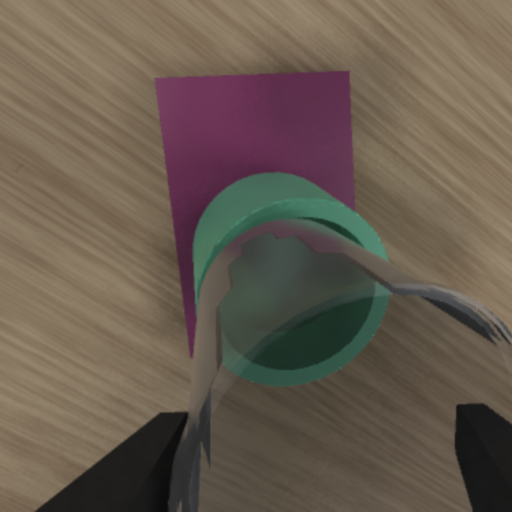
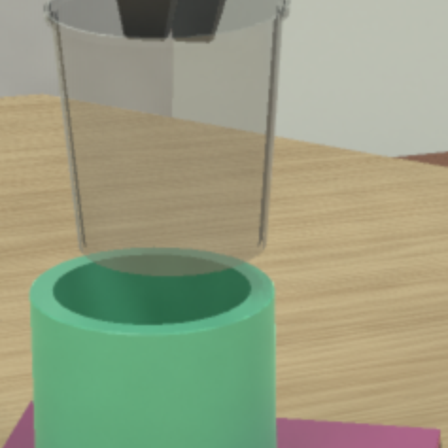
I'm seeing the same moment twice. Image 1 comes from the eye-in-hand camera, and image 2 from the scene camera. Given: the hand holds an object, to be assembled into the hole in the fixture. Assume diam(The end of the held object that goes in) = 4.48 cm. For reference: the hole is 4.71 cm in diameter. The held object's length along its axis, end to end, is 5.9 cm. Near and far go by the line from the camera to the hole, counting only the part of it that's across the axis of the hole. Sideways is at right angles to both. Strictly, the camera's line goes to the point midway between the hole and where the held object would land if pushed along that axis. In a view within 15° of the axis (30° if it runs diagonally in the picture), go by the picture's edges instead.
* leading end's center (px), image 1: [286, 300]
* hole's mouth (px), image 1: [300, 295]
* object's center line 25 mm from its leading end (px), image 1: [312, 349]
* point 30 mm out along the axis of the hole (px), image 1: [330, 348]
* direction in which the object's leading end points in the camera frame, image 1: [-0.33, -0.18, 0.93]
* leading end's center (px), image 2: [172, 241]
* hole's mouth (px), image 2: [151, 288]
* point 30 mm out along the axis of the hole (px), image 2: [148, 168]
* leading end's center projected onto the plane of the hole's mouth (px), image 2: [173, 280]
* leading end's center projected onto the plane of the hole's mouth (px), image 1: [279, 285]
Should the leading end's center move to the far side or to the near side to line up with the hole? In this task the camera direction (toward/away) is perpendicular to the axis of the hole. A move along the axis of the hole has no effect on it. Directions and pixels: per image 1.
far side
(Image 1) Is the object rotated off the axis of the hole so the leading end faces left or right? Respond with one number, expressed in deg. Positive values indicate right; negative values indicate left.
-1
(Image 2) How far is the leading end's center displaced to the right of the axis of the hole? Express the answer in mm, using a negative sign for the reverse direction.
5.2
